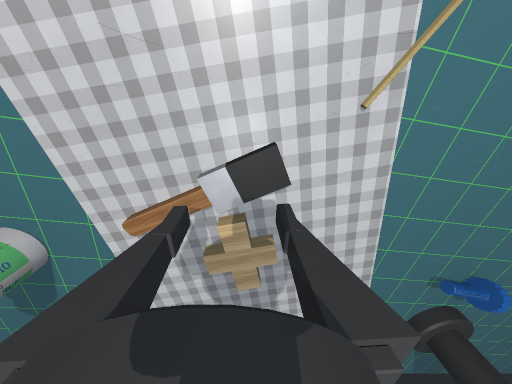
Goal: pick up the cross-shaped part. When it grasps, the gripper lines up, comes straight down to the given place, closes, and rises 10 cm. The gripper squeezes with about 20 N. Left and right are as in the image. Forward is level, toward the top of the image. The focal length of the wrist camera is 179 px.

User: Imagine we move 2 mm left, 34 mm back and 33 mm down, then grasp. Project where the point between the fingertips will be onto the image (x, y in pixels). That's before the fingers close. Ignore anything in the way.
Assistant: (234, 226)

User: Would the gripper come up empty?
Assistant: No.
